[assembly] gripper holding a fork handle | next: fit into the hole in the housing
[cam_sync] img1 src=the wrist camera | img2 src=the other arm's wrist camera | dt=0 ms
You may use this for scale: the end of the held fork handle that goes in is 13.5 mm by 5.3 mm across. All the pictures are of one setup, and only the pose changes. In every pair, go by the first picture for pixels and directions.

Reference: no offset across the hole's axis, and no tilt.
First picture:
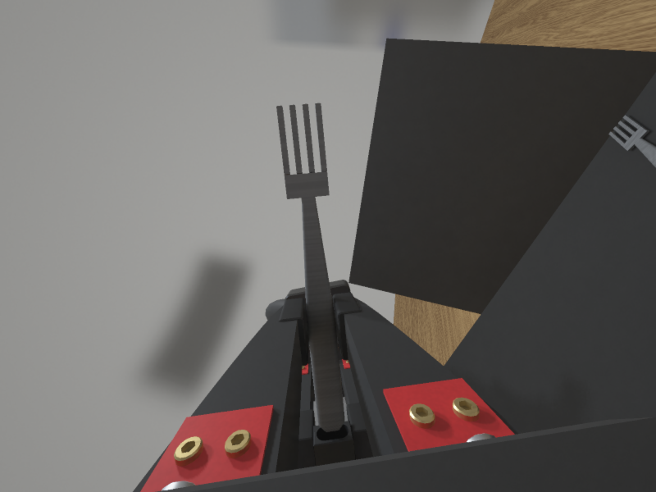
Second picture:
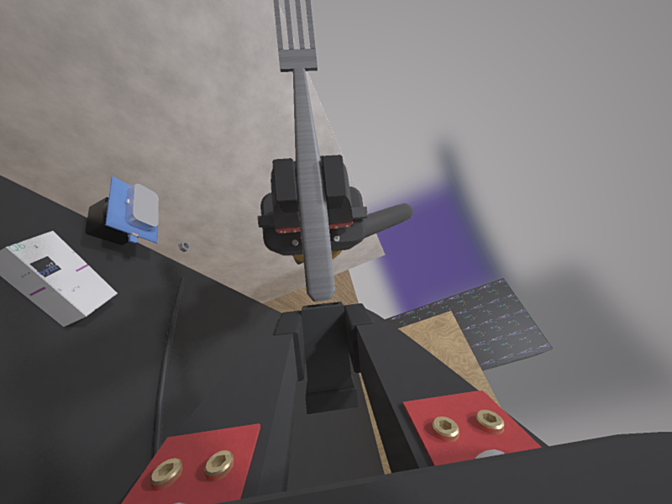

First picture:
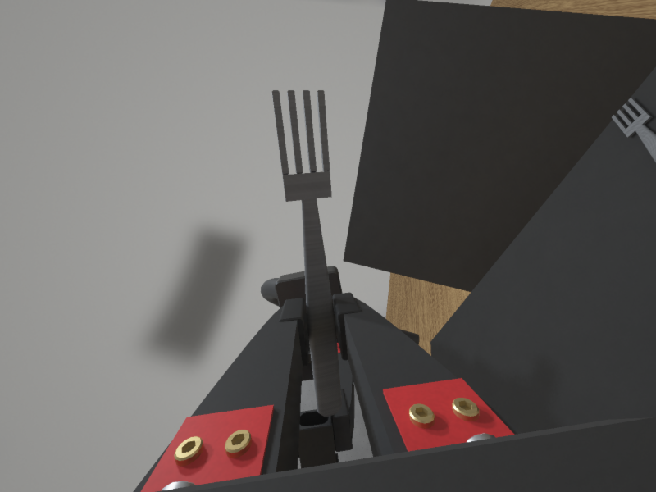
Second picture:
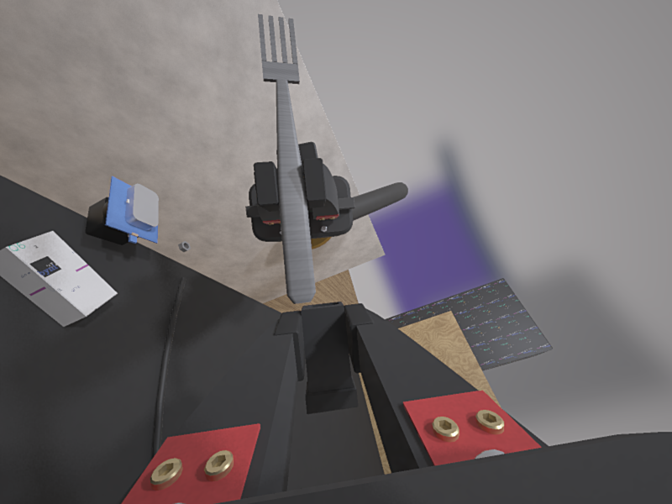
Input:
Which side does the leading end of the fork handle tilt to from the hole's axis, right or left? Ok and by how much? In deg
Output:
0°

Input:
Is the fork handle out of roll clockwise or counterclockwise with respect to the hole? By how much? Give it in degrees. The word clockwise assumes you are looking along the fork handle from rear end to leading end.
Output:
counterclockwise, 9°

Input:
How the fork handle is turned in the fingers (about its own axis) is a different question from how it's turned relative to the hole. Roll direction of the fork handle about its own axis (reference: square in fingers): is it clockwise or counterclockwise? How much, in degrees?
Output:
counterclockwise, 9°

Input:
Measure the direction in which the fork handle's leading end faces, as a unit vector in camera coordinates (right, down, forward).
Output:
[0.08, 0.95, 0.29]
